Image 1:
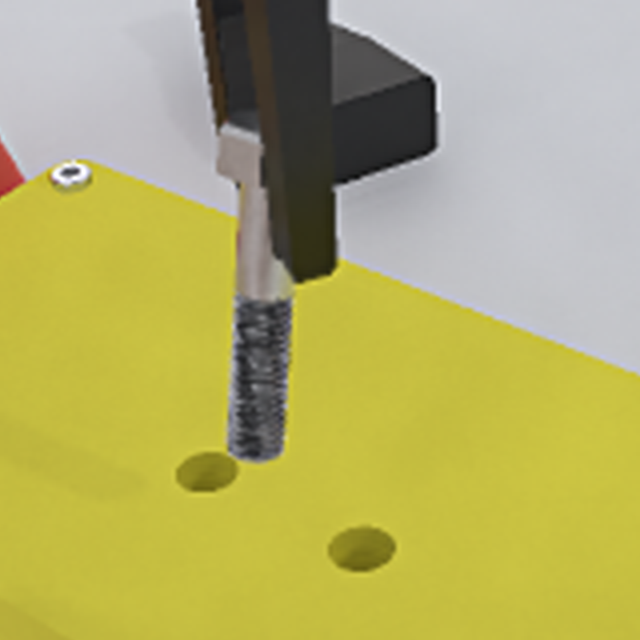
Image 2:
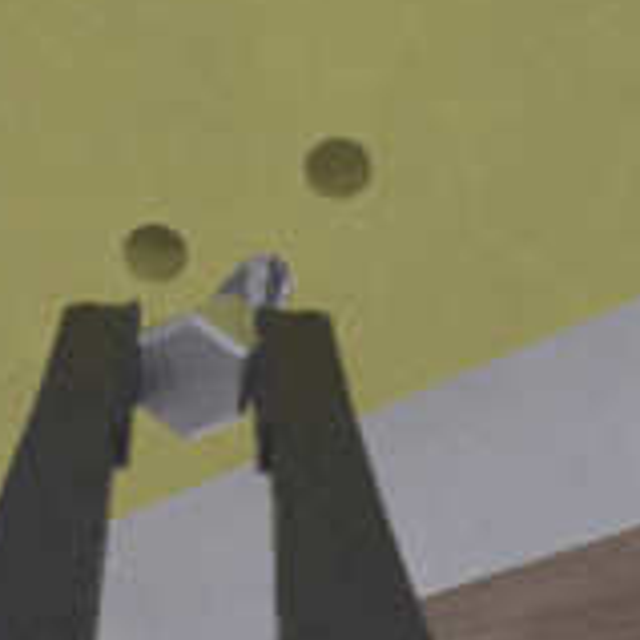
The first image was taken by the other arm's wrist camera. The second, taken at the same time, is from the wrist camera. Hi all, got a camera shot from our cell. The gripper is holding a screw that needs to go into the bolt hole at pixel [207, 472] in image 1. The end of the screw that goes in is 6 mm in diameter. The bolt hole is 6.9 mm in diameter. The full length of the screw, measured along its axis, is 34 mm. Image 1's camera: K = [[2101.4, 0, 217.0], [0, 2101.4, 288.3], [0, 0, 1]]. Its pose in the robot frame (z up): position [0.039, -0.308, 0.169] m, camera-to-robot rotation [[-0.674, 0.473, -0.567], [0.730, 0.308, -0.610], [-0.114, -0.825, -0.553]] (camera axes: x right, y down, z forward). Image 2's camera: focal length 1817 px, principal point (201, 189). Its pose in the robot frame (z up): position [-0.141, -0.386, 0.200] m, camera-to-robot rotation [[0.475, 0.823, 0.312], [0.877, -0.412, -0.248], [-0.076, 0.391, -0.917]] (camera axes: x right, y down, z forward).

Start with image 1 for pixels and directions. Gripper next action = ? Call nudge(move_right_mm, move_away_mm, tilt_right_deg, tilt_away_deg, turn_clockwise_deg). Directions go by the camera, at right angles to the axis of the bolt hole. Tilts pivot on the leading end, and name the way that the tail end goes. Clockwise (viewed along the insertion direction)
nudge(-5.2, 11.0, -10, -11, 0)

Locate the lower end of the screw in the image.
(254, 451)

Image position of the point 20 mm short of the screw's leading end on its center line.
(265, 265)

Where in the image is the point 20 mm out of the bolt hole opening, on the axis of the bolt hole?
(184, 318)

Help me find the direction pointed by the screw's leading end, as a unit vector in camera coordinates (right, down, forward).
[-0.05, 0.92, 0.38]

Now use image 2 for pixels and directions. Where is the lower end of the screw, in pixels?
(264, 281)

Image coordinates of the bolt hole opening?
(154, 254)

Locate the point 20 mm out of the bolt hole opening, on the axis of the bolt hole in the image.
(133, 344)

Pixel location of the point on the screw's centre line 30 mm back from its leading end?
(200, 365)

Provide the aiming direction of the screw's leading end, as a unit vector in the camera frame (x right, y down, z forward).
[0.21, -0.18, 0.96]

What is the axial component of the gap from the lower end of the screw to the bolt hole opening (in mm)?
10.5 mm

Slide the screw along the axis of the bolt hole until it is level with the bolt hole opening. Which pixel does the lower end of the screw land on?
(268, 237)

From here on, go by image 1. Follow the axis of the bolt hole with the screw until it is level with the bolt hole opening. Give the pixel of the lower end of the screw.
(265, 531)

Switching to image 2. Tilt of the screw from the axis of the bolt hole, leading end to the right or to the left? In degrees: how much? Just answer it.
Right, 10 degrees

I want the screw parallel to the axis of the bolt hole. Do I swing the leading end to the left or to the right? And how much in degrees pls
Left, 10 degrees

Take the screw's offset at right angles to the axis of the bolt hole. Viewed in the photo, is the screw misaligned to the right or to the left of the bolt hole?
Right
